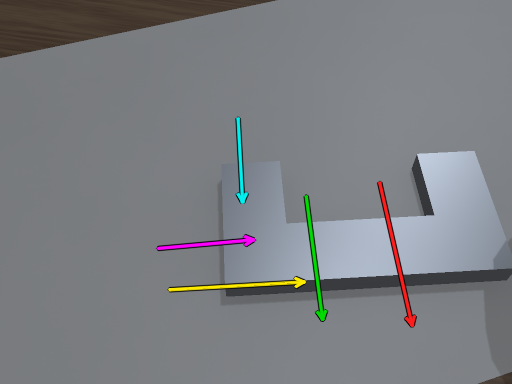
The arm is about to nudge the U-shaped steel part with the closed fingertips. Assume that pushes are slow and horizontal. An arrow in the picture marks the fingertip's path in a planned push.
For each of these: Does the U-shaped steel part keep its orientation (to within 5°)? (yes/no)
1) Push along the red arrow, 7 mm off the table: no
